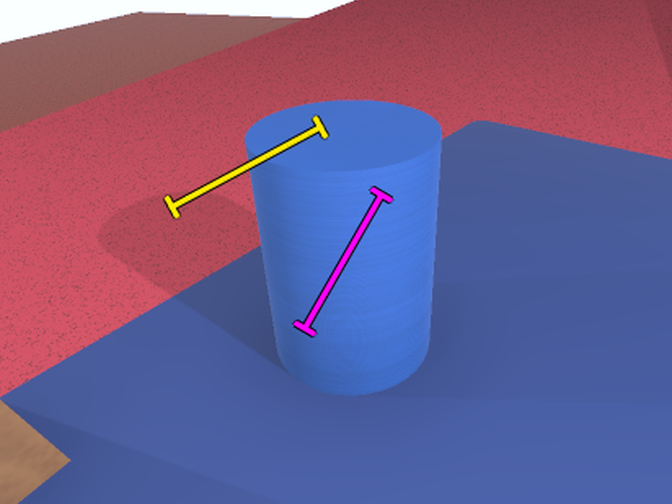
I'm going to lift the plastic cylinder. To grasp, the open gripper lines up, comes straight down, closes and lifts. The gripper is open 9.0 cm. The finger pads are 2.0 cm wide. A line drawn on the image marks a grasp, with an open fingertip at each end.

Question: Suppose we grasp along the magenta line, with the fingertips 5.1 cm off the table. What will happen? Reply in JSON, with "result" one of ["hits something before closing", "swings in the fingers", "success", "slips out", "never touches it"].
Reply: {"result": "success"}
